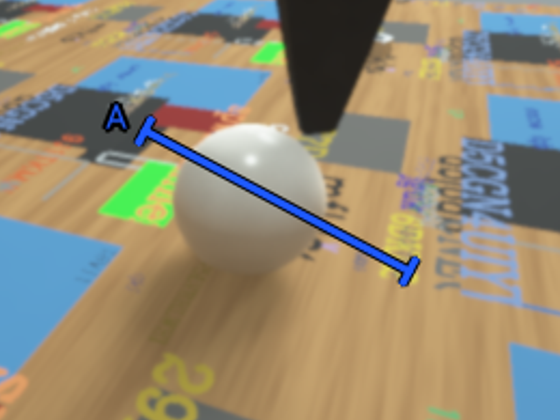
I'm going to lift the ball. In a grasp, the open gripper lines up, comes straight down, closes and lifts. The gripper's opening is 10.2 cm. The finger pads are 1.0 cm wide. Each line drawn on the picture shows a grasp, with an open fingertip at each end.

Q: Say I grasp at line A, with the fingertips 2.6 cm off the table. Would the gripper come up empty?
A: No
